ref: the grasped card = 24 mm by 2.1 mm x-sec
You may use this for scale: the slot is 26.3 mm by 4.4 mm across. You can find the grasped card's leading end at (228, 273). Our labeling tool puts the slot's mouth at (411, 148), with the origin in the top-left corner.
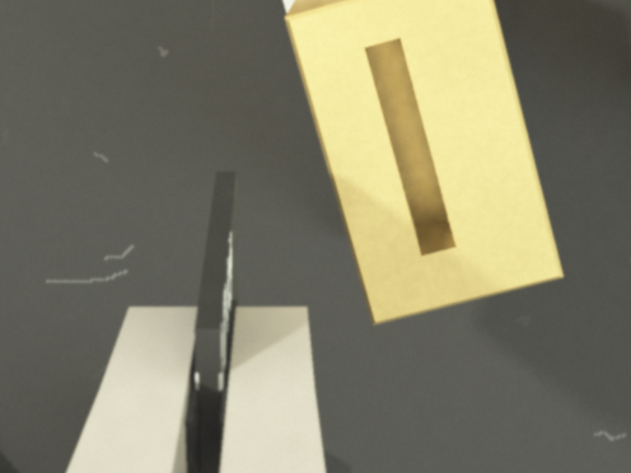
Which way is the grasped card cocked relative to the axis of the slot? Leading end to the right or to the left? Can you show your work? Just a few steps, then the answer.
Leading end at (228, 273)
30 mm back along its center line: (212, 443)
If it were straight, that would be at (192, 385)
The difference has a component of 18.7 px to the right
At about 12.02 px/mm, that's 18.7 / 12.02 = 1.6 mm
Its tail end leans asin(1.6 / 30) = 3° that way, so its leading end points to the left
Answer: left

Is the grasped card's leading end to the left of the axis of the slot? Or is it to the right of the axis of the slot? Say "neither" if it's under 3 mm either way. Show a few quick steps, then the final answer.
Leading end at (228, 273), slot at (411, 148)
Gap along the axis ≈ 16.8 mm
Pushed straight in, it lands at (242, 231)
Its miss has a component of 168.1 px to the left
Scale that way ≈ 8.35 px/mm
Offset = 168.1 / 8.35 = 20.1 mm
Answer: left

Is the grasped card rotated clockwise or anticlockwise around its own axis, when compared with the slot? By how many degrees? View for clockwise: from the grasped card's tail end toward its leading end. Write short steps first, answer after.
Across its leading end, its midline runs from (218, 273) to (238, 273)
Matched to the slot, that would run from (219, 276) to (237, 271)
So it's rolled about 16° clockwise
Answer: clockwise, 16°

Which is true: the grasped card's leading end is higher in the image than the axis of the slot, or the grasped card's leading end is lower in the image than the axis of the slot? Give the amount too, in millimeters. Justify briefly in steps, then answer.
Leading end at (228, 273), slot at (411, 148)
Gap along the axis ≈ 16.8 mm
Pushed straight in, it lands at (242, 231)
Its miss has a component of 84.4 px toward the bottom of the picture
Scale that way ≈ 8.11 px/mm
Offset = 84.4 / 8.11 = 10.4 mm
Answer: lower, 10.4 mm

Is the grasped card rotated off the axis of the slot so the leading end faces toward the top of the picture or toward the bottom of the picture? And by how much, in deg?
up, 10°

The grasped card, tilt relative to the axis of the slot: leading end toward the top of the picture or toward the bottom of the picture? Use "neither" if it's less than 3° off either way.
up

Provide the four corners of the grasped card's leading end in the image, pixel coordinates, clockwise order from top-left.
(216, 170), (236, 170), (239, 369), (220, 369)

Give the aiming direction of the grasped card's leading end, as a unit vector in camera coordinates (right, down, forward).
[0.00, -0.37, 0.93]

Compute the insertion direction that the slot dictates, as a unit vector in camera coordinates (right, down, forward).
[0.05, -0.19, 0.98]

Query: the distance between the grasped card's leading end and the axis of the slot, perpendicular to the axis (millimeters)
22.7 mm
